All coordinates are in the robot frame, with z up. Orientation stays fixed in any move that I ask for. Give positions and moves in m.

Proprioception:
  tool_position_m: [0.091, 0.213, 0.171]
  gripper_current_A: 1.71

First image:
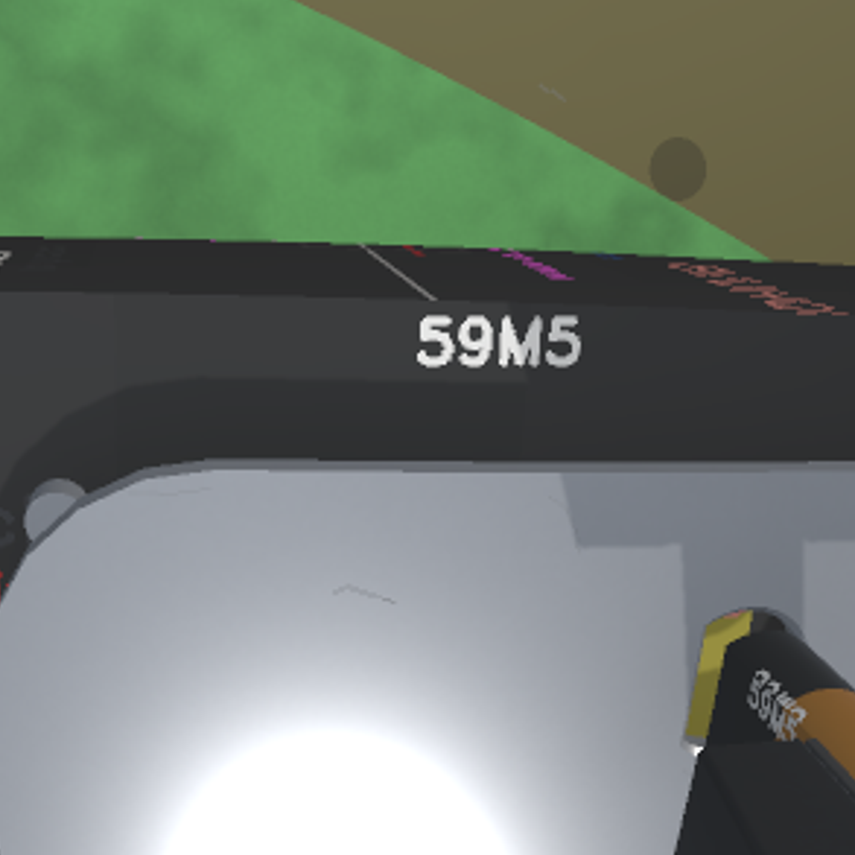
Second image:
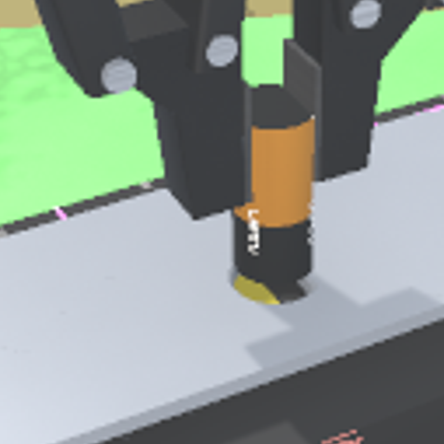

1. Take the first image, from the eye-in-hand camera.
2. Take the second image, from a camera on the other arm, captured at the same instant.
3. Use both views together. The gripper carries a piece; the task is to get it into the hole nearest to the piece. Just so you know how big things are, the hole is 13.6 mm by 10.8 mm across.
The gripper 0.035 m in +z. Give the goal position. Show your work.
Now at [0.091, 0.213, 0.171]
Move by [0.000, 0.000, 0.035]
x: 0.091 + 0.000 = 0.091
y: 0.213 + 0.000 = 0.213
z: 0.171 + 0.035 = 0.206
Final answer: [0.091, 0.213, 0.206]

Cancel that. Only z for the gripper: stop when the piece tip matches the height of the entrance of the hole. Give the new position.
[0.091, 0.213, 0.168]
